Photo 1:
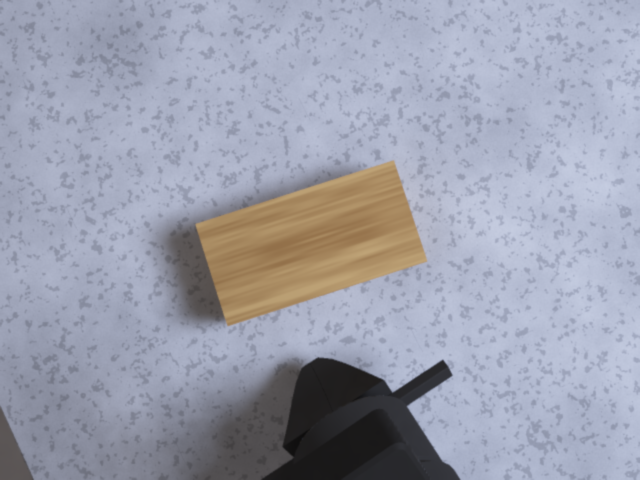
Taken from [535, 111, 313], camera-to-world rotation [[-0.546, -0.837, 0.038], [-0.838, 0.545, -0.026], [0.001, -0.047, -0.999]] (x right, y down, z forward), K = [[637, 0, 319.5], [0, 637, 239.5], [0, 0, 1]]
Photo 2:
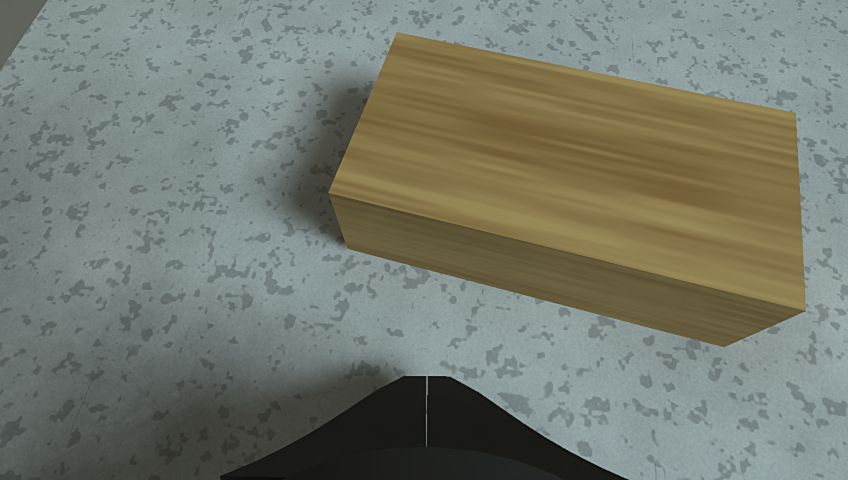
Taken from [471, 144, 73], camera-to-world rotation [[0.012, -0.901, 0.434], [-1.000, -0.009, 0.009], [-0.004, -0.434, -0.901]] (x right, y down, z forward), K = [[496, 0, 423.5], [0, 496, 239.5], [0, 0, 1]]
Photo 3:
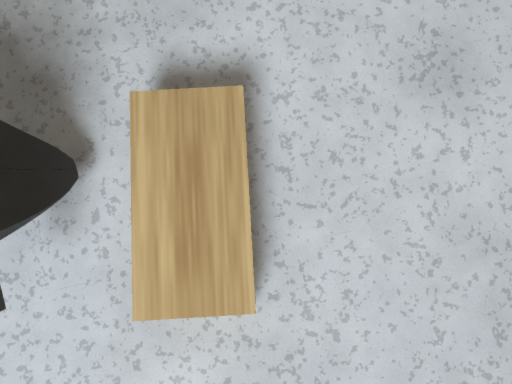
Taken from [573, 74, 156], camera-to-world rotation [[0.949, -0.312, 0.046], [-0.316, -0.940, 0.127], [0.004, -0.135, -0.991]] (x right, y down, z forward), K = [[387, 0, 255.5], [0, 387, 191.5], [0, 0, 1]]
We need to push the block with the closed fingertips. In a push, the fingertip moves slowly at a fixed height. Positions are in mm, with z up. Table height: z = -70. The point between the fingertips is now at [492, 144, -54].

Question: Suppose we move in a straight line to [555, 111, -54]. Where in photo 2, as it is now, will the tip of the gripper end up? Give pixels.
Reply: [538, 170]

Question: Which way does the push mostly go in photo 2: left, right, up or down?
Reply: up

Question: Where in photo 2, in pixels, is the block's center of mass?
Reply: [556, 185]

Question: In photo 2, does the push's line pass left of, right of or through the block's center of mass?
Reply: Left of it

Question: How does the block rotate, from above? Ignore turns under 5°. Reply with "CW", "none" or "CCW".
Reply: CW
